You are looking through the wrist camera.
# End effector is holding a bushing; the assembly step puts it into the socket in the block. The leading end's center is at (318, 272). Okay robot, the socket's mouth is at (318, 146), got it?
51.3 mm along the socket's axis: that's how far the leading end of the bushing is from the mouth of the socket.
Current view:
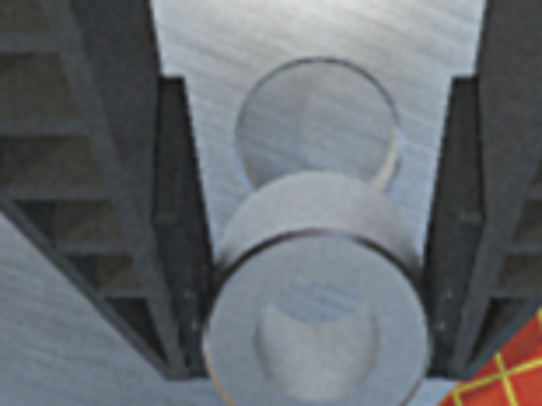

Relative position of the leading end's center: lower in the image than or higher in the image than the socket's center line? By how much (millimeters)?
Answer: 2 mm lower
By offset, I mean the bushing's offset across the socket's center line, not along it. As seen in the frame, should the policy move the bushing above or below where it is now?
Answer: Above
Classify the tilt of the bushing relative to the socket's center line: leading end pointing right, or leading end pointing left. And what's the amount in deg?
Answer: 0 degrees
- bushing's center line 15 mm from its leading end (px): (318, 319)
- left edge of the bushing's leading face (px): (218, 272)
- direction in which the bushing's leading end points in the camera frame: [0.00, -0.51, 0.86]
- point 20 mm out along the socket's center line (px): (318, 180)
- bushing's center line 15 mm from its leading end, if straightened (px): (318, 318)
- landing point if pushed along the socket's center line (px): (318, 162)
